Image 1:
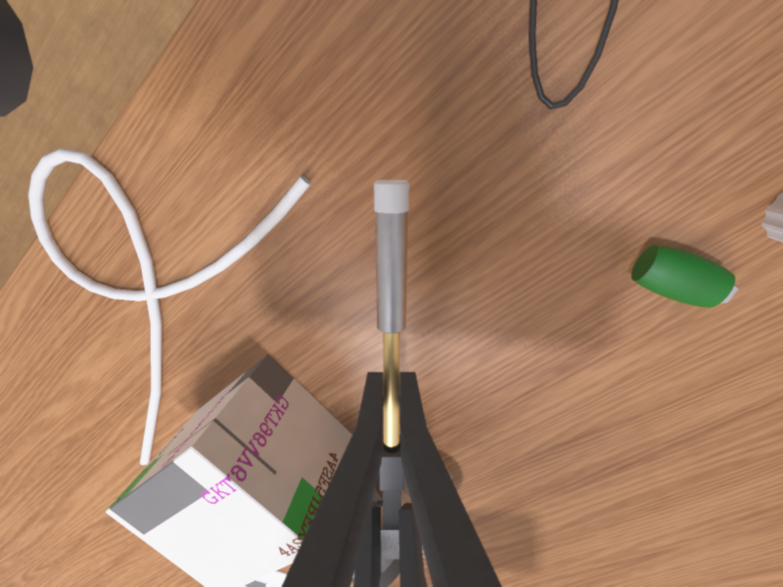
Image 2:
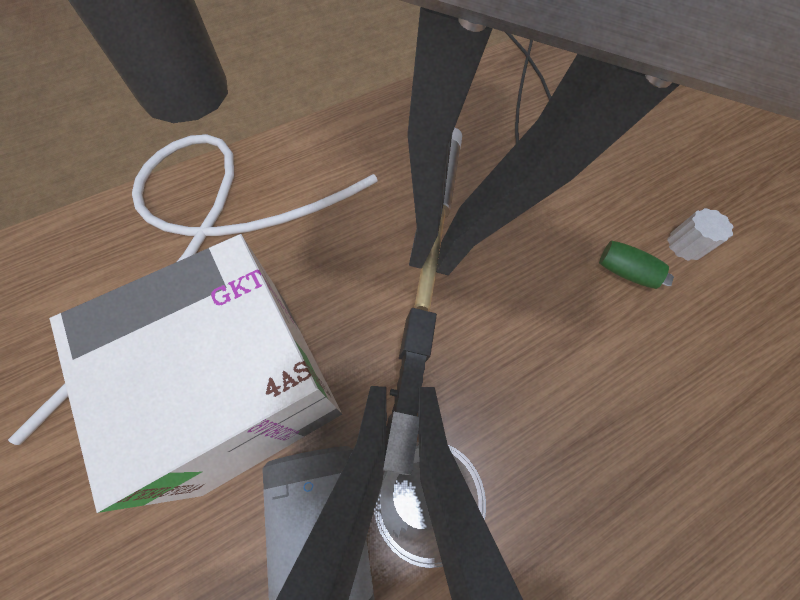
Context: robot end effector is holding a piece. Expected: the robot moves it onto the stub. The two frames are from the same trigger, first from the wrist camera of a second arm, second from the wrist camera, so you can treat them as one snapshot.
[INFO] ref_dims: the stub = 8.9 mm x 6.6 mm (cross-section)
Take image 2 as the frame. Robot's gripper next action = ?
It's lined up and straight, so slide it straight on.
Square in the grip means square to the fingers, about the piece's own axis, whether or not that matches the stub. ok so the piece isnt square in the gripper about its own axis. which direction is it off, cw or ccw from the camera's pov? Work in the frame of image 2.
cw
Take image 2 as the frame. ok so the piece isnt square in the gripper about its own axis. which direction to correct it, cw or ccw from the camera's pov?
ccw
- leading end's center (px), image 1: (391, 445)
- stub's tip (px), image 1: (391, 440)
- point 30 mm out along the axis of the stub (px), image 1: (391, 491)
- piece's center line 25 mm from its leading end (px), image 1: (391, 488)
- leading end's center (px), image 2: (421, 316)
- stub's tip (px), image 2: (421, 309)
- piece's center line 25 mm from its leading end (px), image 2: (411, 371)
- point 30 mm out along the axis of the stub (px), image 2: (410, 376)
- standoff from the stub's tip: 3.0 mm
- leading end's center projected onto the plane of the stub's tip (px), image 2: (422, 309)
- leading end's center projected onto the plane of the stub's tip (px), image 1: (391, 439)
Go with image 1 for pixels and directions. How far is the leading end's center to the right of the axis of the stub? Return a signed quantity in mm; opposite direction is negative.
0.2
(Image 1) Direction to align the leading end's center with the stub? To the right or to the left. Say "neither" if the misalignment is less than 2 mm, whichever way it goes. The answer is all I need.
neither
